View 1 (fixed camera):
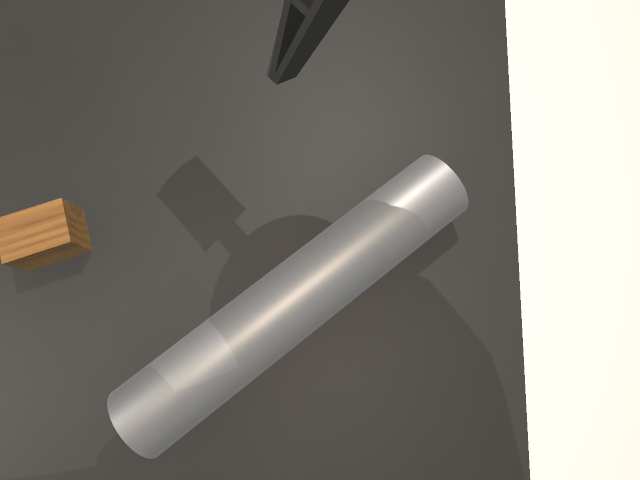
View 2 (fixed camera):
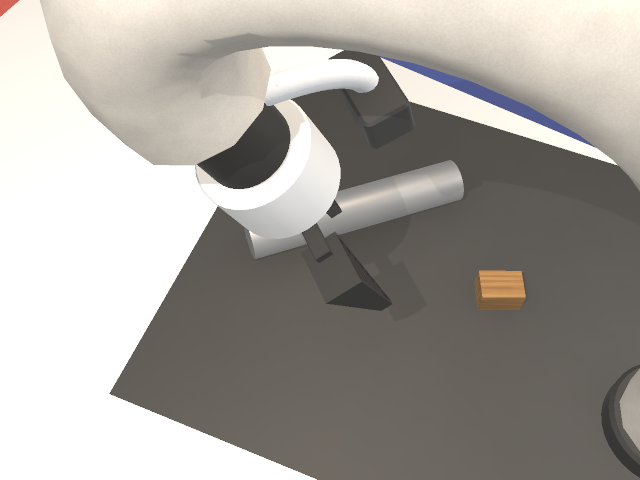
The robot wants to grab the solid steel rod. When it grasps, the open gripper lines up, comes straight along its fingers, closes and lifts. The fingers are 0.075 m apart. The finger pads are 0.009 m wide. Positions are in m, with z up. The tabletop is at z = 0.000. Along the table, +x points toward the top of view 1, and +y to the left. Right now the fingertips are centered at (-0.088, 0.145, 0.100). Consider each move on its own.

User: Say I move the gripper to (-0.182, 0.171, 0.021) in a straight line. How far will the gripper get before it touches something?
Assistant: About 0.100 m

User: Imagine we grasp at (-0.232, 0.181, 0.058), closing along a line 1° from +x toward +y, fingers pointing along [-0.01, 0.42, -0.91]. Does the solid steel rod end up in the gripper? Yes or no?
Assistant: No
